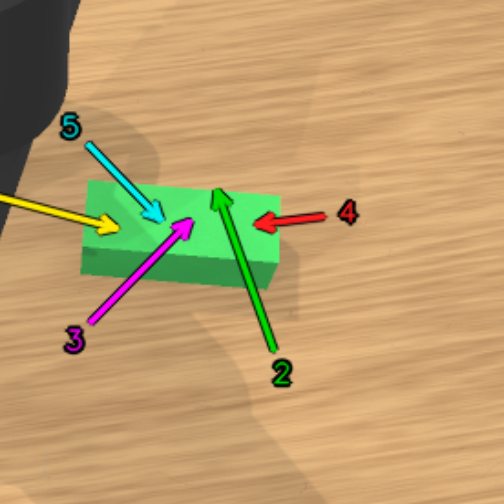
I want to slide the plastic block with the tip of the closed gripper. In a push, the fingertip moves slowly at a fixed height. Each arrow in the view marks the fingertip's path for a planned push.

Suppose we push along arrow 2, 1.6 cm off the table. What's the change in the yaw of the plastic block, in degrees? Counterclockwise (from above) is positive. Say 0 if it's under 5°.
51
